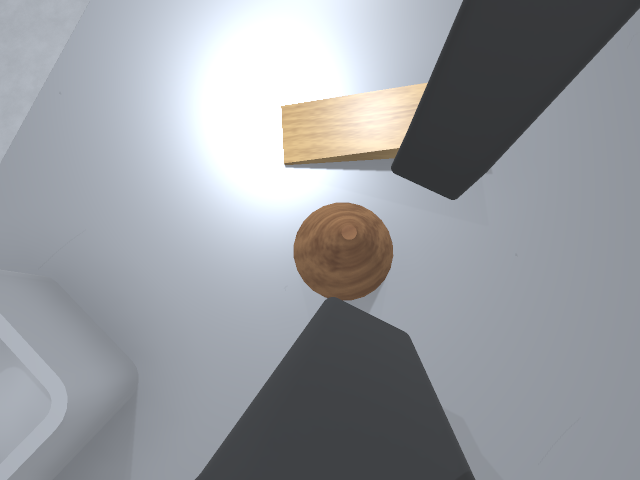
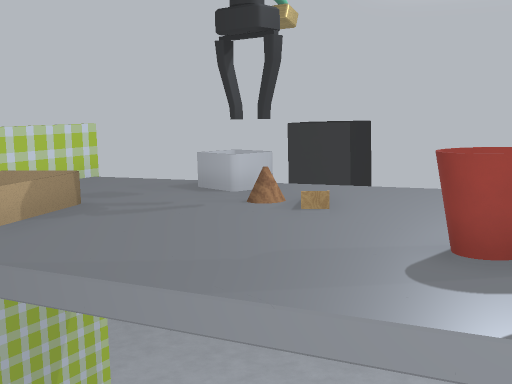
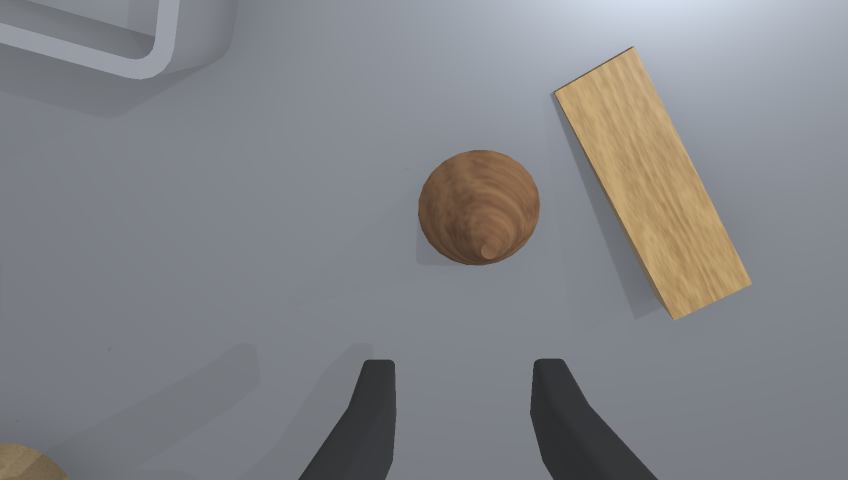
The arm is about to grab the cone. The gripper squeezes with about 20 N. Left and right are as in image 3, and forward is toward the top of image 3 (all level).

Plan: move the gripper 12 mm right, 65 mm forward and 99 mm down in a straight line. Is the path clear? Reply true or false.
true
